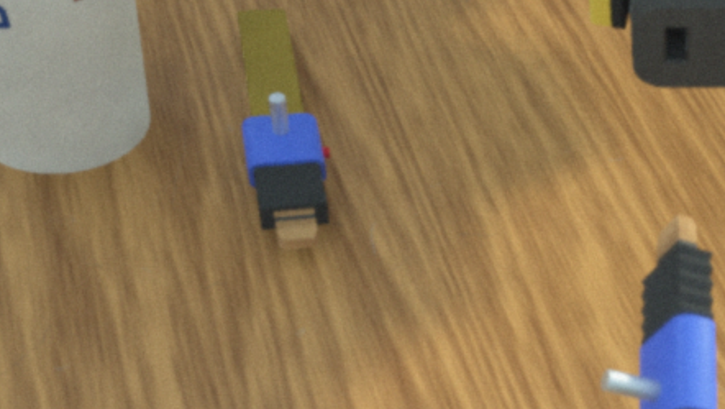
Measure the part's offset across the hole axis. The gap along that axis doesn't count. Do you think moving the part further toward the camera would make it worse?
No
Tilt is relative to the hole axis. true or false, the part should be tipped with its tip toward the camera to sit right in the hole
false
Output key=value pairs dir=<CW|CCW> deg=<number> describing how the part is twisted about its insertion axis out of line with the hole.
dir=CW deg=28
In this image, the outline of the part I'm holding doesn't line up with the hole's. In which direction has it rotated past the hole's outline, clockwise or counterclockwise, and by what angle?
Clockwise, 28°.
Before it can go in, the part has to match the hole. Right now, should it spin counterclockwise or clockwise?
counterclockwise
